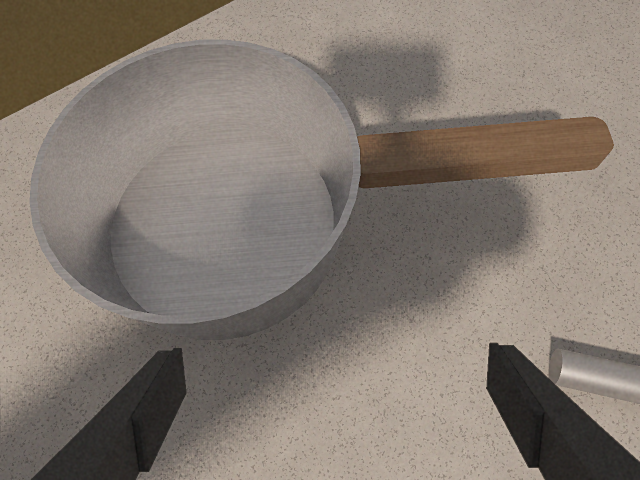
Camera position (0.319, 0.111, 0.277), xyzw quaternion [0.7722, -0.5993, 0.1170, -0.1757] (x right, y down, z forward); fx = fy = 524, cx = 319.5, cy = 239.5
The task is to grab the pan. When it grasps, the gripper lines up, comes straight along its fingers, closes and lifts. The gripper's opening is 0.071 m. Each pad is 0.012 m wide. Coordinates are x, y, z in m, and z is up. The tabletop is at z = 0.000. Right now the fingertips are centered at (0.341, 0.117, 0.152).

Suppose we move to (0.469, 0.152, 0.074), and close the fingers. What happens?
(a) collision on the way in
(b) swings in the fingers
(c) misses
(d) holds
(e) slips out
c

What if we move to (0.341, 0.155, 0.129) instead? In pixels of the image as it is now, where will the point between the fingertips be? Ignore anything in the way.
(204, 349)

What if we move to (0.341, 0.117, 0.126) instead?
(335, 385)
